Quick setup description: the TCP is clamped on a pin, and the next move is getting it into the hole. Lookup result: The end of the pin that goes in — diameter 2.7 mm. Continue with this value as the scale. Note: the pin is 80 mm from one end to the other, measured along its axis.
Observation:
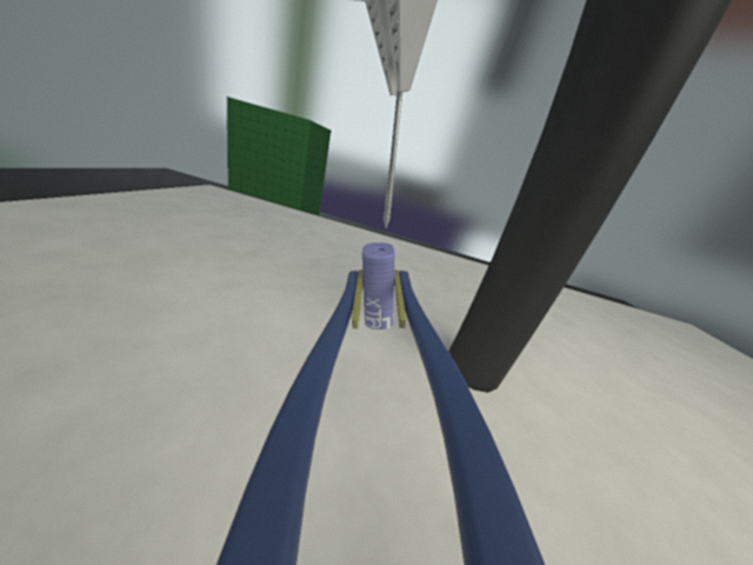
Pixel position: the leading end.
x=385, y=228
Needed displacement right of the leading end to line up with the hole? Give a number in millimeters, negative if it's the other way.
-2
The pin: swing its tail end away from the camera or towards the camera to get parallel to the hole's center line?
Towards
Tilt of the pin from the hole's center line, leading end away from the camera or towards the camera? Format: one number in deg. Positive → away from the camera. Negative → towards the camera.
-15
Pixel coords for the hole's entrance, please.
x=380, y=249
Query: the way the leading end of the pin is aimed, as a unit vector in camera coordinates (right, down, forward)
[-0.10, 0.97, 0.23]
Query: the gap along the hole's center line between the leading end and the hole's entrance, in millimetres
11 mm
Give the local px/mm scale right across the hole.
2.0
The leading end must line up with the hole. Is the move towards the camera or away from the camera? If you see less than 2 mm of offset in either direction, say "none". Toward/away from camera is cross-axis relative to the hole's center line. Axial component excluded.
Away
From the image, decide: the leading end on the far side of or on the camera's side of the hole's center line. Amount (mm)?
Camera's side, 3 mm
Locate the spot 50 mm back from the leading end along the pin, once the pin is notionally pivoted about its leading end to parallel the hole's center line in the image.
x=386, y=92
